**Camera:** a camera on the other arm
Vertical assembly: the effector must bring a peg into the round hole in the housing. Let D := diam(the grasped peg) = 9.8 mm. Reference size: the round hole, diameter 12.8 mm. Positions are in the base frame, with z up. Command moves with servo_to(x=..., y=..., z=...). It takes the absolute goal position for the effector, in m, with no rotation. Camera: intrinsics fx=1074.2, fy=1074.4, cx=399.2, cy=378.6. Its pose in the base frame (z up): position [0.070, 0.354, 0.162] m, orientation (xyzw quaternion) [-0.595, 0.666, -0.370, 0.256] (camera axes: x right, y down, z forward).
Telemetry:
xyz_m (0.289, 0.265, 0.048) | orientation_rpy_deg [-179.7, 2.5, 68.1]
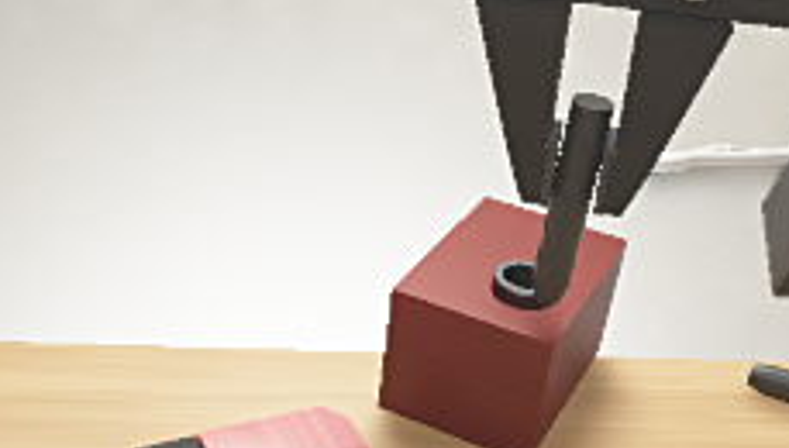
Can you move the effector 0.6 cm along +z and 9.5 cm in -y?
servo_to(x=0.289, y=0.170, z=0.054)

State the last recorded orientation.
[-179.7, 2.5, 68.1]
